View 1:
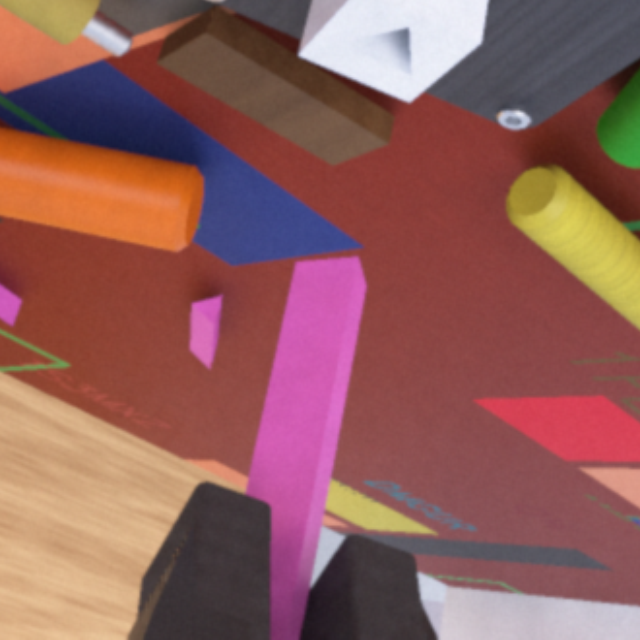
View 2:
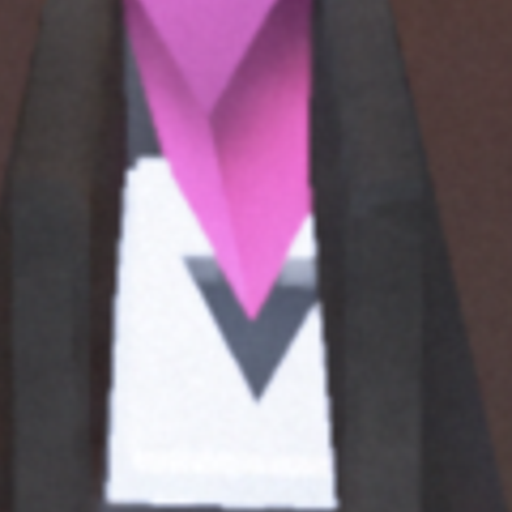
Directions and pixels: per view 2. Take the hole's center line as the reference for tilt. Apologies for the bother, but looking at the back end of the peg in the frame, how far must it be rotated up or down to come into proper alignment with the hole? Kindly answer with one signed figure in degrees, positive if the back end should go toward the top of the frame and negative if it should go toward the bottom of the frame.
-2°
